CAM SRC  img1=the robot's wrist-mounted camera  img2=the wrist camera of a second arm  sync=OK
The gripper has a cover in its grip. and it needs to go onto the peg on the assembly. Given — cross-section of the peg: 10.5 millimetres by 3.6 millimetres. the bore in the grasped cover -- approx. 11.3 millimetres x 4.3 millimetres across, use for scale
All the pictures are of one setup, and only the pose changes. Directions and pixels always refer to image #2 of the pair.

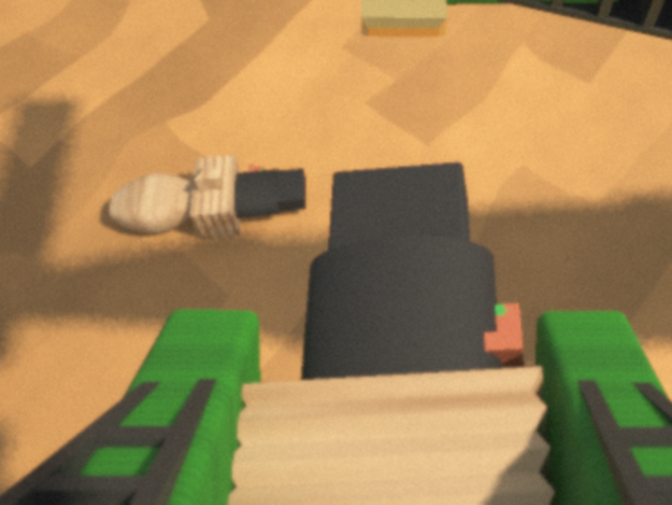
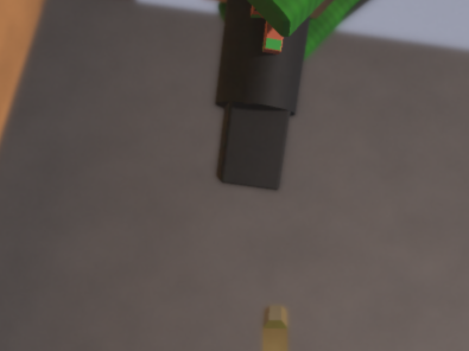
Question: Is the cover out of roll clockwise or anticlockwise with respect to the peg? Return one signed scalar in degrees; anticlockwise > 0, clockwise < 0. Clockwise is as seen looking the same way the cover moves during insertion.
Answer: 8

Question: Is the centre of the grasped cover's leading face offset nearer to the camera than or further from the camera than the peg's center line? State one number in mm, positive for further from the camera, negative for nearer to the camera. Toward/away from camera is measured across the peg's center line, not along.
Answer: 0.3

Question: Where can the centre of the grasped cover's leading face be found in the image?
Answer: (244, 184)

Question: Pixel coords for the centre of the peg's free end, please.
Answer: (275, 312)

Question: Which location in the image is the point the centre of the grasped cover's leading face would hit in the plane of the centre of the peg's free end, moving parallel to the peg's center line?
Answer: (246, 311)

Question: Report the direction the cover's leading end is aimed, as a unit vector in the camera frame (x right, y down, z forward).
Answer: [-0.14, 0.97, 0.18]

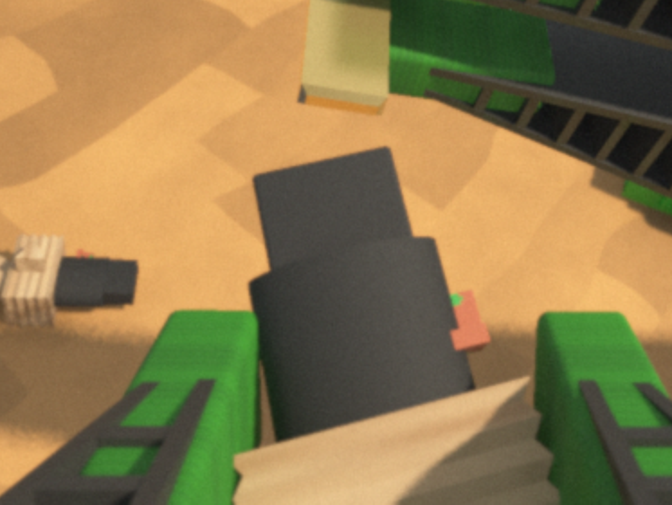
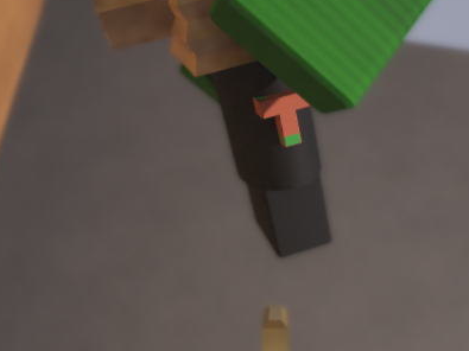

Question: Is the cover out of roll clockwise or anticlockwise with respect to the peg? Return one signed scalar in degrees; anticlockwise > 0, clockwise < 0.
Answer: 13

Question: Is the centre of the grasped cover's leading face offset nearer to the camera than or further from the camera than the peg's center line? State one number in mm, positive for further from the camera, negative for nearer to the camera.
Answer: 2.0

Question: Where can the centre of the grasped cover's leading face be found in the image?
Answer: (291, 231)

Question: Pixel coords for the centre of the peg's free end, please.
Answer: (275, 312)

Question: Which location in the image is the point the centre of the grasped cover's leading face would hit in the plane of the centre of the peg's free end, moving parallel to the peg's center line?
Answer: (291, 308)

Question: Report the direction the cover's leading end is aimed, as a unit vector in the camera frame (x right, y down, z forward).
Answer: [0.20, 0.86, 0.48]
